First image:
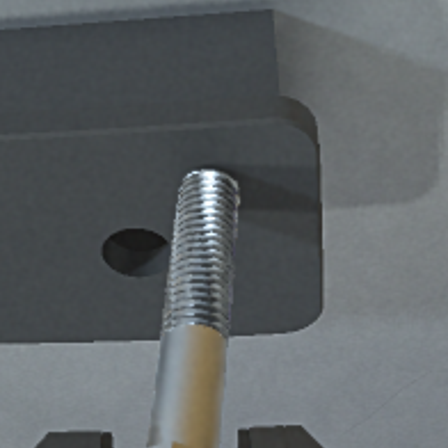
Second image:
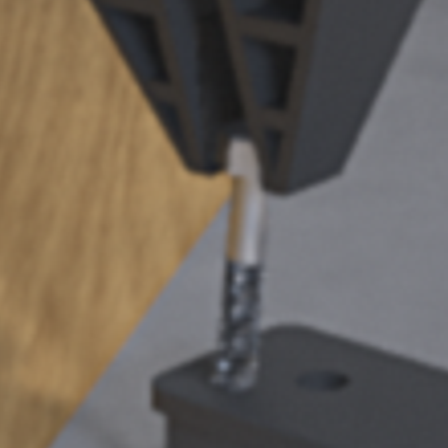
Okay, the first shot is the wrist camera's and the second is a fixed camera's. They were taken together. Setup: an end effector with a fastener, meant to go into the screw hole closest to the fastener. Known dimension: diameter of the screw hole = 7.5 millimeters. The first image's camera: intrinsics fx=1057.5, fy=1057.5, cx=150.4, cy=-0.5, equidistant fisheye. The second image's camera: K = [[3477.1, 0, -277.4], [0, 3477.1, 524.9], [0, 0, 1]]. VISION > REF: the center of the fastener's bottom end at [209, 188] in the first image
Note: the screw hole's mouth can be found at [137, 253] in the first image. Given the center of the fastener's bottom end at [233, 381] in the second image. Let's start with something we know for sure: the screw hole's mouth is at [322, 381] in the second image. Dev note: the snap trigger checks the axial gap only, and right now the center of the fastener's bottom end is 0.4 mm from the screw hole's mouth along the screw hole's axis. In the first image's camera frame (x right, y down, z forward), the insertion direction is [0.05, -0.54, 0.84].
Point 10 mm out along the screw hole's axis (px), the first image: [130, 326]
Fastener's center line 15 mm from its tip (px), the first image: [197, 310]
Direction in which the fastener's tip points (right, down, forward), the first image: [0.11, -0.59, 0.80]
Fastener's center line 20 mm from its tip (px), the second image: [247, 246]
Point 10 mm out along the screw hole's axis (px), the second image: [323, 313]
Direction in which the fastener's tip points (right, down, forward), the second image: [-0.03, 0.90, 0.43]
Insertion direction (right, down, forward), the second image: [0.06, 0.91, 0.42]
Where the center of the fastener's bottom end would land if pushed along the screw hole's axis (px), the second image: [233, 384]
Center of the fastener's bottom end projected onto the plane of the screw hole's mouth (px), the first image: [209, 185]

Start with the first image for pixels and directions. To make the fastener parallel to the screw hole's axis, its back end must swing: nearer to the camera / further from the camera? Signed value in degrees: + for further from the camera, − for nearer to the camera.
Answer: -4

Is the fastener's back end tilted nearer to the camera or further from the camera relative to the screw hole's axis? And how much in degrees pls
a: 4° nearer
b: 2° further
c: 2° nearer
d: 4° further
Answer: d

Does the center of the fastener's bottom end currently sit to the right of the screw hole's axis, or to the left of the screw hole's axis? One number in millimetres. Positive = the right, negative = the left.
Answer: 7.0

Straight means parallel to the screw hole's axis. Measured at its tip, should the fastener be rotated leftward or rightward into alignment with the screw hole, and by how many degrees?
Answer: Leftward, 3°

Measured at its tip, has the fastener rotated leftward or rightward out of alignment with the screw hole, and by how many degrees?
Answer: Rightward, 3°

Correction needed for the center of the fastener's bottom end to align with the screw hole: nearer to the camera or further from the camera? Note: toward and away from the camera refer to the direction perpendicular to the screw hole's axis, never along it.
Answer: Further

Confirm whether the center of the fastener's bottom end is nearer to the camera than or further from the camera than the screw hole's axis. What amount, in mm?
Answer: 10.1 mm nearer
